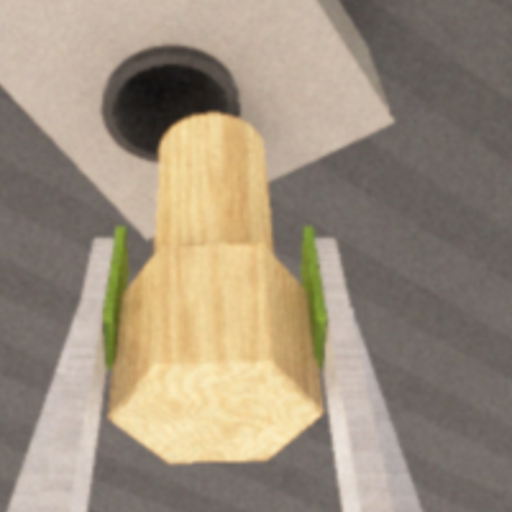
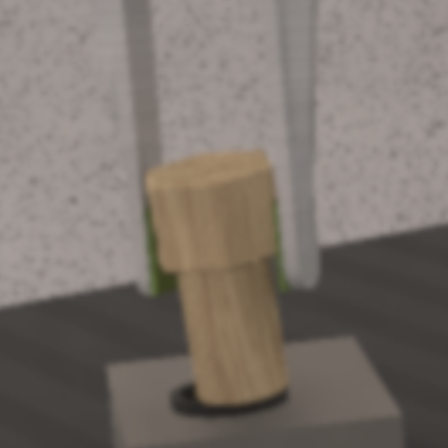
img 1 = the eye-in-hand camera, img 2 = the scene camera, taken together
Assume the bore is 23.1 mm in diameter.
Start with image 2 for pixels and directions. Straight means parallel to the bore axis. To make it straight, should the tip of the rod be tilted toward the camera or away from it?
The tip should be tilted 3.7° toward the camera.

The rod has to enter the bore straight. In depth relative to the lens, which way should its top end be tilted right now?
Away from the lens

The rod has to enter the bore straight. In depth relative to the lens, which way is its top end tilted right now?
Toward the lens

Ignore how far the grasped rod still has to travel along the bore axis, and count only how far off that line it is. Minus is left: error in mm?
3 mm

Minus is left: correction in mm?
-3 mm

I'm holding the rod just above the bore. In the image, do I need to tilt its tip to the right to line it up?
No

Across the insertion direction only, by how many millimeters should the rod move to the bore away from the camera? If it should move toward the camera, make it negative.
+11 mm

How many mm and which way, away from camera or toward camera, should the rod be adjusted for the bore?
11 mm away from the camera.
